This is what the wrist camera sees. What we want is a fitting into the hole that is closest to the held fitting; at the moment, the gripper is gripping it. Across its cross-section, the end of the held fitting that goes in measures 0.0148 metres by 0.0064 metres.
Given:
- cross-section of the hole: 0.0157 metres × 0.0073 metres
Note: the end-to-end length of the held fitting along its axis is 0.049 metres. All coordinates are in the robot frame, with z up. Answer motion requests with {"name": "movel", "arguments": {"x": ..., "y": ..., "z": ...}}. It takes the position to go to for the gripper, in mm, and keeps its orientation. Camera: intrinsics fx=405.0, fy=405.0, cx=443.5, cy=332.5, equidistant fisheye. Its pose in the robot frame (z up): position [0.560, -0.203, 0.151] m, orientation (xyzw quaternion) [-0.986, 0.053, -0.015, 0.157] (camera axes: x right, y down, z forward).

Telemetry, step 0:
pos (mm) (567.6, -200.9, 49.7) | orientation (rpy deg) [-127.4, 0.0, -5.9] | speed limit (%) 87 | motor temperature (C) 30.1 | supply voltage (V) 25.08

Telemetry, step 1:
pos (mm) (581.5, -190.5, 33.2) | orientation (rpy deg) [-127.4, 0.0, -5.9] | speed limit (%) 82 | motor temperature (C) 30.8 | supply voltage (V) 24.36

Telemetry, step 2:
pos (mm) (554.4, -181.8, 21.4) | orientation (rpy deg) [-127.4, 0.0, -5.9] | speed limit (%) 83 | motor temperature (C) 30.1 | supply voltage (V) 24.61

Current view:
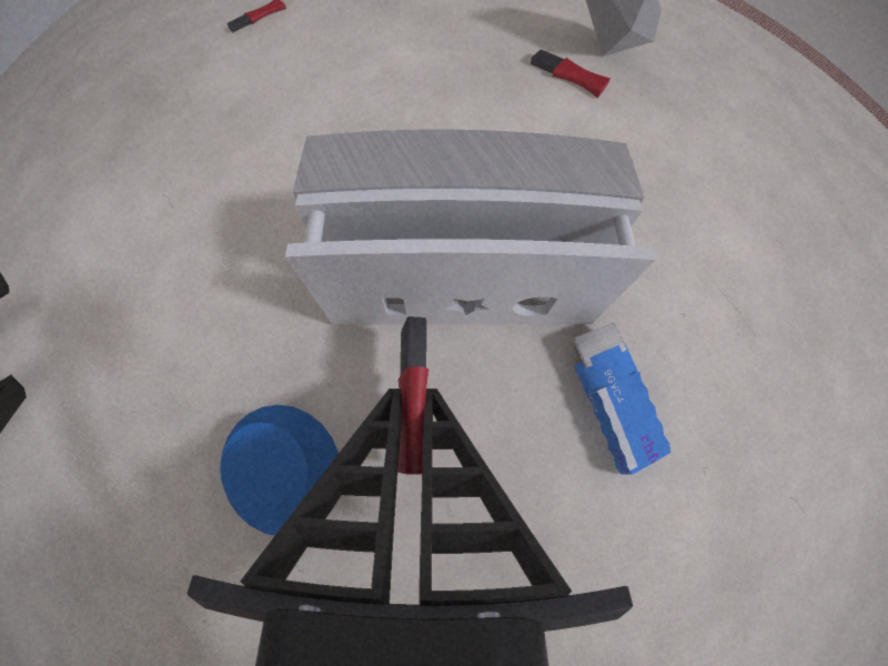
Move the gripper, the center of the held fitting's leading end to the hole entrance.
{"name": "movel", "arguments": {"x": 548.2, "y": -173.4, "z": 17.5}}
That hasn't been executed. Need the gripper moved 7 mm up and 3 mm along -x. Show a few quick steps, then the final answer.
Now at (554.4, -181.8, 21.4)
Move by (-3.0, 0.0, 7.0)
x: 554.4 - 3.0 = 551.4
y: -181.8 + 0.0 = -181.8
z: 21.4 + 7.0 = 28.4
Answer: {"name": "movel", "arguments": {"x": 551.4, "y": -181.8, "z": 28.4}}
